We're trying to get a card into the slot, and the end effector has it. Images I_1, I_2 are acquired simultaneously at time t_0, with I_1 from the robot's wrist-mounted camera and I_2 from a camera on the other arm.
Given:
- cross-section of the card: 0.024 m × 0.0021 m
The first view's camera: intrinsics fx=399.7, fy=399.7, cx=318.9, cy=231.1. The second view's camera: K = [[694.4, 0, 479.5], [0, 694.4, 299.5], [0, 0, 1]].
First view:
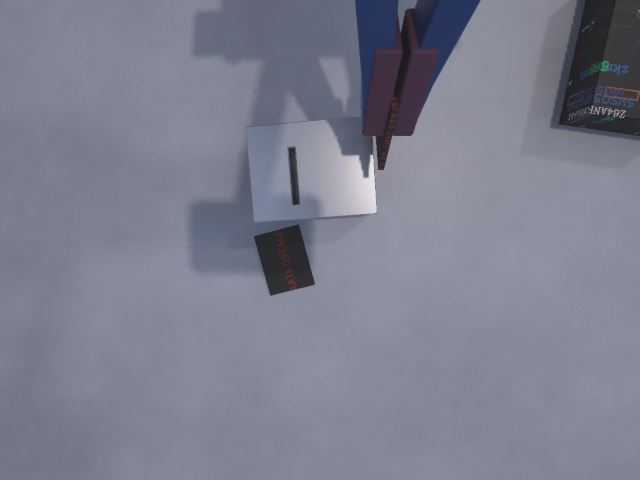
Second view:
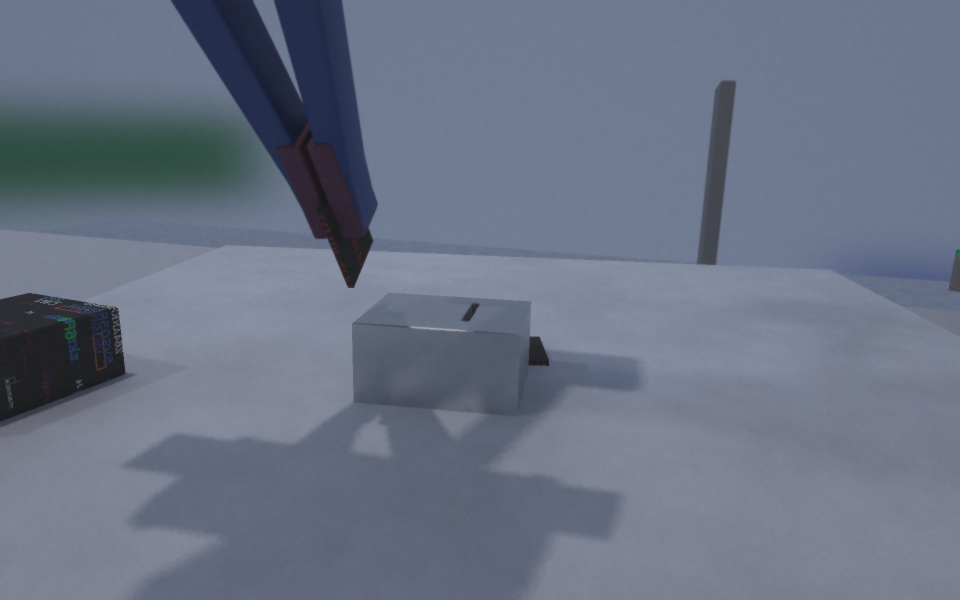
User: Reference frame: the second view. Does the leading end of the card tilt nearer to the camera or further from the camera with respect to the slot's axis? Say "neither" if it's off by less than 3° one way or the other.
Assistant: further

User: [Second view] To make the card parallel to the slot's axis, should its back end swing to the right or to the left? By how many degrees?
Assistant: right, 14°
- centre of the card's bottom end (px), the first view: (378, 144)
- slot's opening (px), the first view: (293, 175)
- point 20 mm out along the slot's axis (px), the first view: (285, 173)
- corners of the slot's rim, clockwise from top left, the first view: (288, 147), (294, 147), (299, 203), (292, 204)
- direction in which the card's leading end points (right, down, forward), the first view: [0.00, 0.44, 0.90]
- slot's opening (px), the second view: (470, 311)
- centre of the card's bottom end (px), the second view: (361, 264)
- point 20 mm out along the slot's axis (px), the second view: (471, 254)
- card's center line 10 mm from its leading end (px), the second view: (352, 241)
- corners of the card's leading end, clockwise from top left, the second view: (368, 241), (373, 241), (354, 288), (348, 288)
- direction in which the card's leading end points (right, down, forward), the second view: [0.17, 0.71, 0.68]
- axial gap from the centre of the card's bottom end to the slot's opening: 16.4 mm
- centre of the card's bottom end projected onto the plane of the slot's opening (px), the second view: (362, 310)
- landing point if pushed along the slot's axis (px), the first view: (376, 149)
